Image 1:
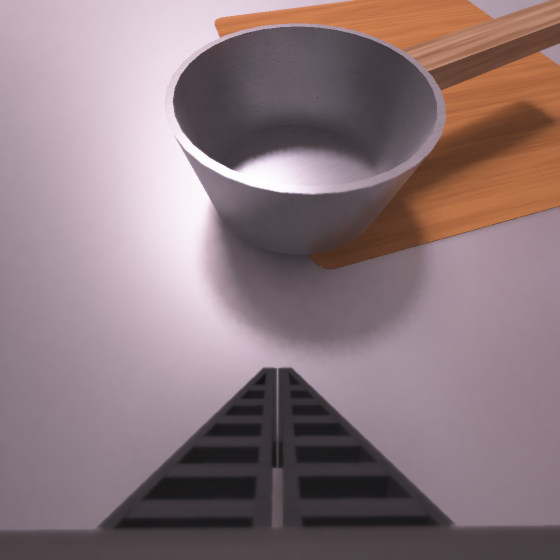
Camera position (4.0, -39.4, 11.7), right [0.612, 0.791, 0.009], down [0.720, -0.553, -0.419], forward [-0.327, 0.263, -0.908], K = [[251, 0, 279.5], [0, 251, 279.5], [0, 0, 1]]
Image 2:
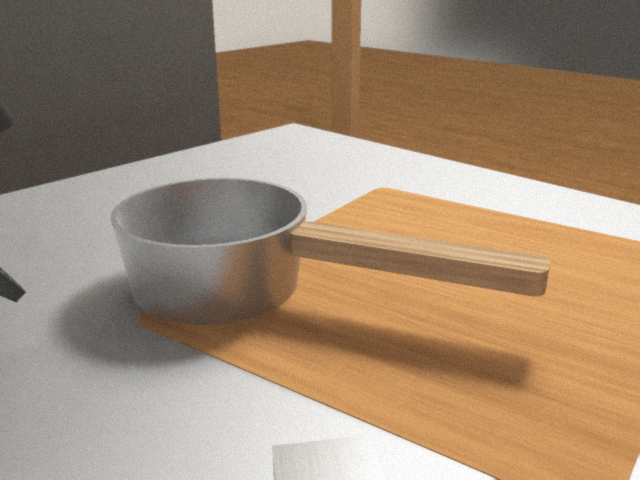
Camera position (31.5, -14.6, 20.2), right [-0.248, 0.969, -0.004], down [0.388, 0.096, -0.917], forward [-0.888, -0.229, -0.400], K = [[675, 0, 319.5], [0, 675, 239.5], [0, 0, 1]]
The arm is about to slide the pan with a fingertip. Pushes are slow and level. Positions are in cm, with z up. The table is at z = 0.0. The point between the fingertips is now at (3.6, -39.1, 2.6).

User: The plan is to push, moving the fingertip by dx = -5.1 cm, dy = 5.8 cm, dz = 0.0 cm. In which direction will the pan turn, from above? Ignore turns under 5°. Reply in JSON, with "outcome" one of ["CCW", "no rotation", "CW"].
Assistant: {"outcome": "no rotation"}

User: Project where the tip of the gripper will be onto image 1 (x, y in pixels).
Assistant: (309, 203)

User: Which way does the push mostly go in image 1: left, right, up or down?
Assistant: up

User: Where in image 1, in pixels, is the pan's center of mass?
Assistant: (317, 145)

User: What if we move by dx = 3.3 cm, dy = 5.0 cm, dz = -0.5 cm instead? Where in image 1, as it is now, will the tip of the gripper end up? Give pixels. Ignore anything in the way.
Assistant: (440, 365)

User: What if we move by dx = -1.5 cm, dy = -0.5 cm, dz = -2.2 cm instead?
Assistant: (246, 358)
